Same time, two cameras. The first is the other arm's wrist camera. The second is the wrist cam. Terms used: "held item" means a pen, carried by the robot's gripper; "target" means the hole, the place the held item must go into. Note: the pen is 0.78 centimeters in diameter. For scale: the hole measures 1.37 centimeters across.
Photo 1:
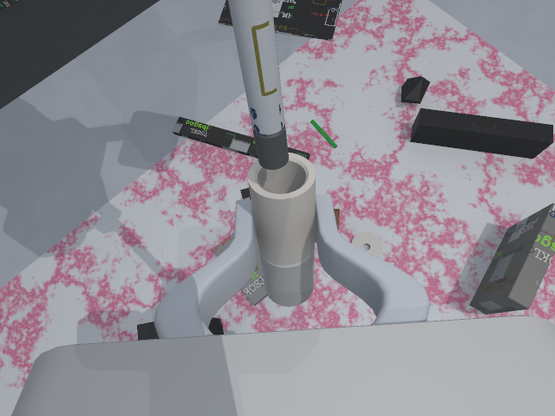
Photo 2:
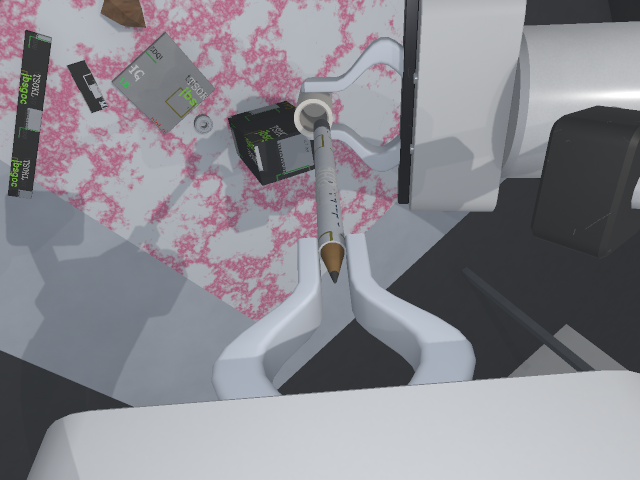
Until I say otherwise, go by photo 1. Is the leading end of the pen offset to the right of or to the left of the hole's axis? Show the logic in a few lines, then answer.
Leading end at (274, 161), hole at (281, 174)
Gap along the axis ≈ 8.3 mm
Pushed straight in, it lands at (276, 184)
Its miss has a component of 6.3 px to the left
Scale that way ≈ 3.62 px/mm
Offset = 6.3 / 3.62 = 1.7 mm
=> Left
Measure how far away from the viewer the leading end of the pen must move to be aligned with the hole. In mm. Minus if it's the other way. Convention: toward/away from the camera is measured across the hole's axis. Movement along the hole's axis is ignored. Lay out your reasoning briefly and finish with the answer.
Photo 1: leading end at (274, 161), hole at (281, 174)
Photo 2: leading end at (321, 126), hole at (313, 118)
Let g be the gap along the axis, d the offset away from photo 1's camera, and s the offset to the right in photo 1
s ≈ -1.7 mm
In photo 1 it looks 3.4 mm out along the axis: 0.73 g + 0.68 d + 0.01 s = 3.4
In photo 2 it looks 4.2 mm across the axis (right is positive): -0.99 d - 0.16 s = 4.2
Solving: g = 8.4 mm, d = -4.0 mm
=> 4.0
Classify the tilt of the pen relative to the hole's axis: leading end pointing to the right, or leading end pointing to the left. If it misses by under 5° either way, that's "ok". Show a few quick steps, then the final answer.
Leading end at (274, 161)
30 mm back along its center line: (257, 53)
If it were straight, that would be at (264, 50)
The difference has a component of 6.8 px to the left
At about 4.95 px/mm, that's 6.8 / 4.95 = 1.4 mm
Its tail end leans asin(1.4 / 30) = 3° that way, so its leading end points to the right
=> ok
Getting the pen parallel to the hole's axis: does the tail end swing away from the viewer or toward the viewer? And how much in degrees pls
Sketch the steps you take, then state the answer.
Leading end at (274, 161)
30 mm back along its center line: (257, 53)
If it were straight, that would be at (264, 50)
The difference has a component of 2.6 px toward the viewer
At about 2.39 px/mm, that's 2.6 / 2.39 = 1.1 mm
Its tail end leans asin(1.1 / 30) = 2° that way, so its leading end points away from the viewer
=> Away, 2°
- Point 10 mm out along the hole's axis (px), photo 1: (279, 146)
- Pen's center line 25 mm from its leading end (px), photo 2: (323, 145)
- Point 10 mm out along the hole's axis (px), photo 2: (312, 124)
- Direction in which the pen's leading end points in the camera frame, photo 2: [-0.02, -0.52, 0.85]
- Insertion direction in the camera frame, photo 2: [0.01, -0.49, 0.87]
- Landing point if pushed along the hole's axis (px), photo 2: (321, 121)
